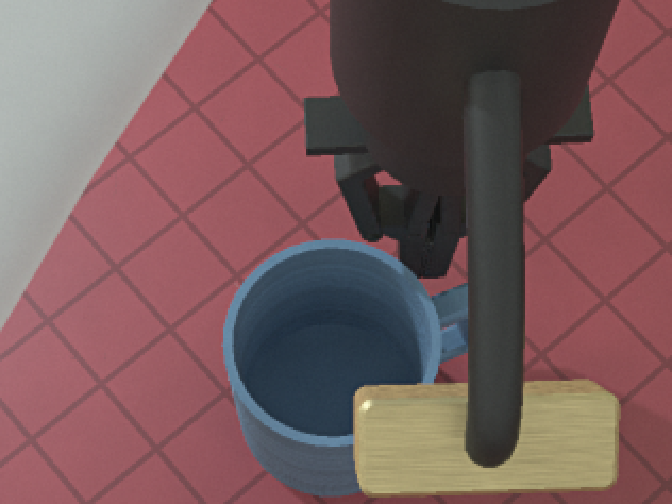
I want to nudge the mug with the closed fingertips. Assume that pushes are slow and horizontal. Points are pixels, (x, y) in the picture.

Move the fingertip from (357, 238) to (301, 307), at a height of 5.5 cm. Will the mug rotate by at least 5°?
Yes.
